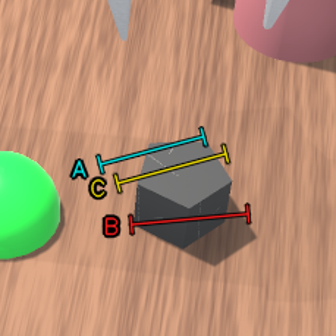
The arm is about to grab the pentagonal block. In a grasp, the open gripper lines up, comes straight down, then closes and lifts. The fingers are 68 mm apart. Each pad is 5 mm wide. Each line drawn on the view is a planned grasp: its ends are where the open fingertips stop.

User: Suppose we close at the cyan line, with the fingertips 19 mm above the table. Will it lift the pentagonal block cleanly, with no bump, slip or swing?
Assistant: No
